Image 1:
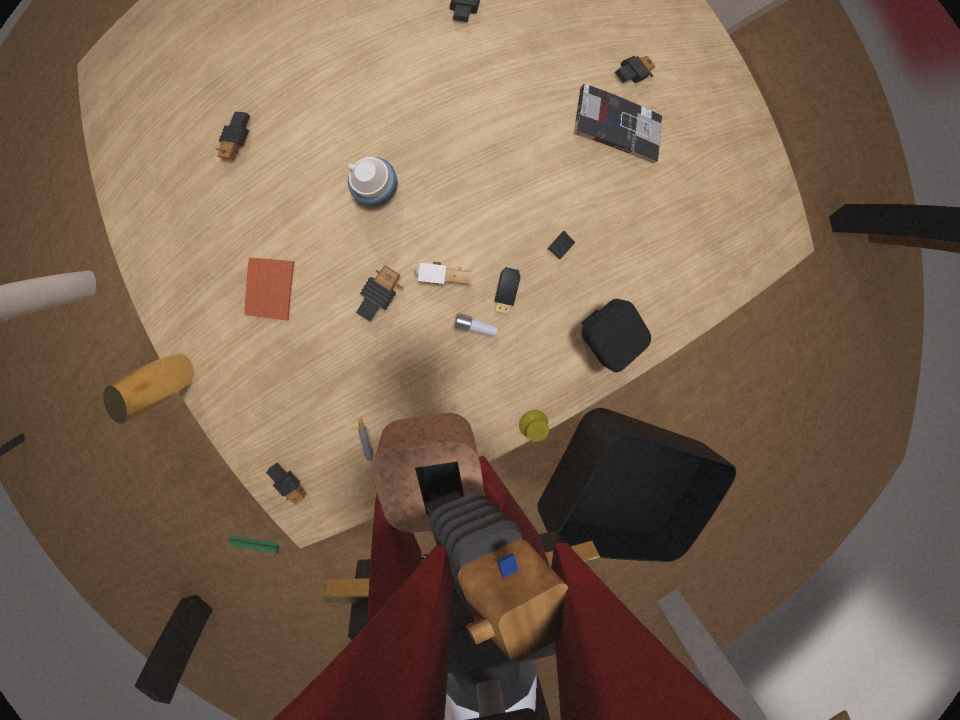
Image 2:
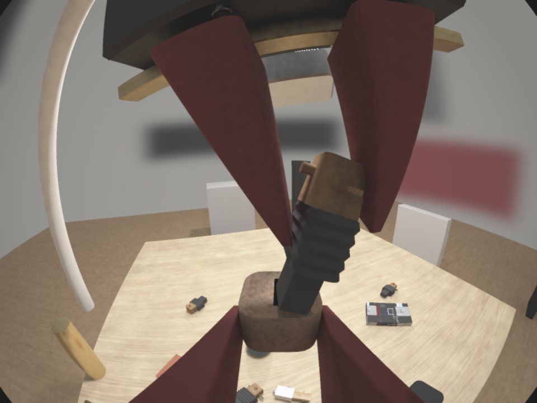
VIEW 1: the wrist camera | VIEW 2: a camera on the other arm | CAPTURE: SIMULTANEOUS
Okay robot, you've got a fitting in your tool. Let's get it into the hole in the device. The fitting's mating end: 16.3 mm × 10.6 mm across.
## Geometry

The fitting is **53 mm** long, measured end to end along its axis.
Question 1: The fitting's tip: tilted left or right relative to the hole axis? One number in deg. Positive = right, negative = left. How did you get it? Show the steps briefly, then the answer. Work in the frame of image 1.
Tip at (447, 518)
50 mm back along its center line: (532, 617)
If it were straight, that would be at (460, 658)
The difference has a component of 73.7 px right
At about 4.91 px/mm, that's 73.7 / 4.91 = 15.0 mm
Its rear end leans asin(15.0 / 50) = 17° that way, so its tip points left
So: -17

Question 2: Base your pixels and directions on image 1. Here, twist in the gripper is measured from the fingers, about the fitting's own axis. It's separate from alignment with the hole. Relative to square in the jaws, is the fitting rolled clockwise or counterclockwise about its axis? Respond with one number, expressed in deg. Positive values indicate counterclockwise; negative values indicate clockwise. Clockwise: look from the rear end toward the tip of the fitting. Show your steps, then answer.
Across its tip, its midline runs from (432, 523) to (461, 512)
Square in the fingers, that would run from (432, 521) to (462, 514)
So it's rolled about 11° counterclockwise
So: 11

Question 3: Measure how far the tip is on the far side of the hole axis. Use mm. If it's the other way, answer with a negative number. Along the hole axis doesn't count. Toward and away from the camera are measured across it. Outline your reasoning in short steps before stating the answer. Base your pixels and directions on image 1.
Image 1: tip at (447, 518), hole at (441, 489)
Image 2: tip at (290, 300), hole at (289, 291)
Let g be the gap along the axis, d the offset away from image 1's camera, and s the offset to the right in image 1
s ≈ 1.2 mm
In image 1 it looks 9.1 mm out along the axis: 0.57 g + 0.82 d - 0.01 s = 9.1
In image 2 it looks -3.7 mm out along the axis: 0.78 g - 0.63 d - 0.04 s = -3.7
Solving: g = 2.7 mm, d = 9.2 mm
So: 9.2

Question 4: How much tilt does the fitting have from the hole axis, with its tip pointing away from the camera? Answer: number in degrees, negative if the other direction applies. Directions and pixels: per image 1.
11

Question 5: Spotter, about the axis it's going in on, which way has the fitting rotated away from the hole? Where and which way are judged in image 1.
Counterclockwise

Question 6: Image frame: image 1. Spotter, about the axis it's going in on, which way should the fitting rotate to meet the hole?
Clockwise

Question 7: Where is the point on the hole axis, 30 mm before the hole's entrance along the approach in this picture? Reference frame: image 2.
(290, 224)

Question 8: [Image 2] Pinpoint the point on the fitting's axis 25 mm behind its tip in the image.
(314, 240)

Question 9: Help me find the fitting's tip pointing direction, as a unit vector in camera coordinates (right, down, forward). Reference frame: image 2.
[-0.30, 0.95, 0.10]

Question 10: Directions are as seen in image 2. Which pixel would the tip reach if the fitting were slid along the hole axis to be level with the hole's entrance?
(290, 305)

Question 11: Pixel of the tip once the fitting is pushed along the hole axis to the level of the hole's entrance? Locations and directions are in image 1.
(446, 512)

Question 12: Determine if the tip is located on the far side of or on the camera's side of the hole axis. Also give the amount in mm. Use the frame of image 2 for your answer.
9.2 mm to the camera's side

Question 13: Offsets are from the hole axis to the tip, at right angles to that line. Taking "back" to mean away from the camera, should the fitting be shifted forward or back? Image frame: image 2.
back
